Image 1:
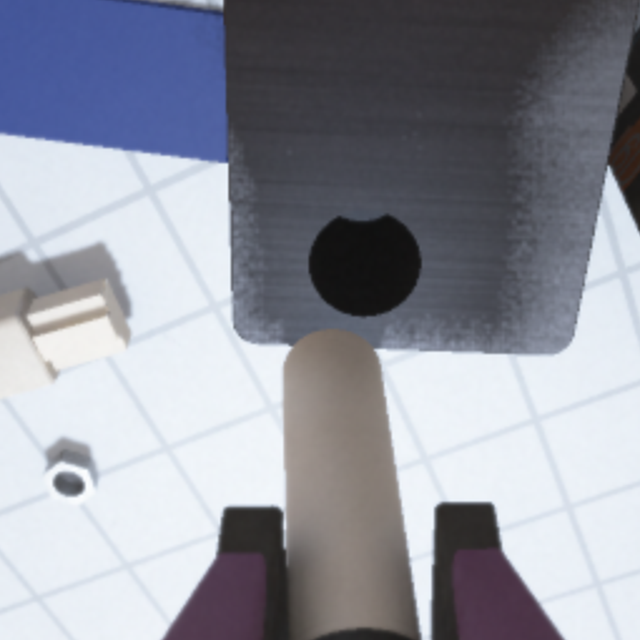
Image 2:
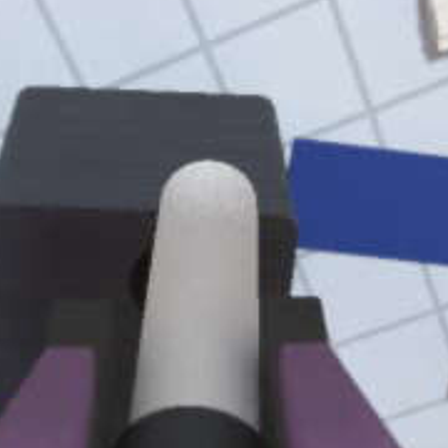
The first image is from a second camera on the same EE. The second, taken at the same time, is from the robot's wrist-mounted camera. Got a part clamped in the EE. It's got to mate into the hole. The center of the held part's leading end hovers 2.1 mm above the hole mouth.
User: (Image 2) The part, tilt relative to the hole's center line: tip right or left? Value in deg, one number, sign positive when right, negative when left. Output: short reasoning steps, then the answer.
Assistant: Tip at (208, 203)
50 mm back along its center line: (196, 395)
If it were straight, that would be at (219, 399)
The difference has a component of 22.7 px left
At about 8.66 px/mm, that's 22.7 / 8.66 = 2.6 mm
Its rear end leans asin(2.6 / 50) = 3° that way, so its tip points right
Answer: +3

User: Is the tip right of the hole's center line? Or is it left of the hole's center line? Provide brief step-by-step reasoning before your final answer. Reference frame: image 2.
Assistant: Tip at (208, 203), hole at (177, 284)
Gap along the axis ≈ 2.1 mm
Pushed straight in, it lands at (208, 197)
Its miss has a component of 33.4 px right
Scale that way ≈ 6.38 px/mm
Offset = 33.4 / 6.38 = 5.2 mm
Answer: Right

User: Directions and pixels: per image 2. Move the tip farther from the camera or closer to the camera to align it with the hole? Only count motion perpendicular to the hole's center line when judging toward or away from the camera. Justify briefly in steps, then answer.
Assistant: Image 2: tip at (208, 203), hole at (177, 284)
Image 1: tip at (331, 370), hole at (364, 265)
Let g be the gap along the axis, d the offset away from image 2's camera, and s the offset to the right in image 2
s ≈ 5.2 mm
In image 2 it looks -12.1 mm out along the axis: 0.51 g + 0.86 d - 0.02 s = -12.1
In image 1 it looks 14.5 mm out along the axis: 0.42 g - 0.91 d - 0.01 s = 14.5
Solving: g = 1.9 mm, d = -15.1 mm
Answer: Farther
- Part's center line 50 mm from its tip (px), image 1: (351, 599)
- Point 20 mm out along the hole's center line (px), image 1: (367, 335)
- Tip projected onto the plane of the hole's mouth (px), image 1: (331, 363)

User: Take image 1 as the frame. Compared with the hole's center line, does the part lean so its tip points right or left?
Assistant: Left

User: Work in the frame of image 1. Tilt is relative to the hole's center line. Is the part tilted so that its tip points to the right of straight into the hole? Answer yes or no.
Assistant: no

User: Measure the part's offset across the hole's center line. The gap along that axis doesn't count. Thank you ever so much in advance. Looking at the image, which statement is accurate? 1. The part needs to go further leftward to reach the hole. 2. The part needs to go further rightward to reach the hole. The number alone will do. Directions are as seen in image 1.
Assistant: 2

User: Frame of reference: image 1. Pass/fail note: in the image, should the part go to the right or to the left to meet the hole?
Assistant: To the right
